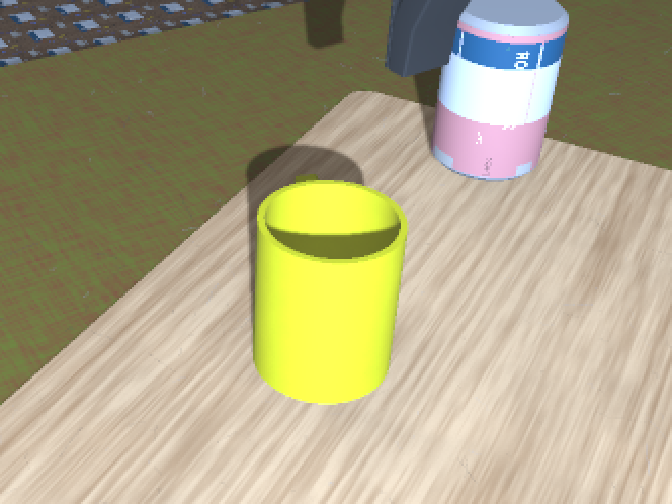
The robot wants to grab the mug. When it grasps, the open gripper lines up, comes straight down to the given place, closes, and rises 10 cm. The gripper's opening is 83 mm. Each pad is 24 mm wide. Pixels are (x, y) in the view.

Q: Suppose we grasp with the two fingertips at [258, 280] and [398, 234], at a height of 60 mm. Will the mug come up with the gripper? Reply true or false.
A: true
